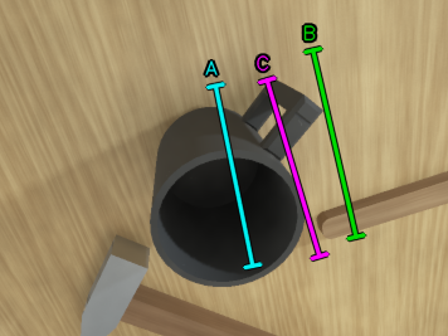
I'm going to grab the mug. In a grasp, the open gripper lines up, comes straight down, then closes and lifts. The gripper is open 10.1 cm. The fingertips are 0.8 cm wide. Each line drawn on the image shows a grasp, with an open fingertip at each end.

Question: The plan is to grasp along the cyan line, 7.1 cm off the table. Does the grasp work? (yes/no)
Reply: yes
